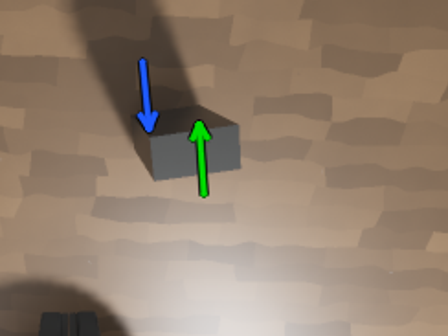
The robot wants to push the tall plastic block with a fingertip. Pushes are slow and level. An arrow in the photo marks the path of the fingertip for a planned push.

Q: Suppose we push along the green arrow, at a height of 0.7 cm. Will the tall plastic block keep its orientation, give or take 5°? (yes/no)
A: no
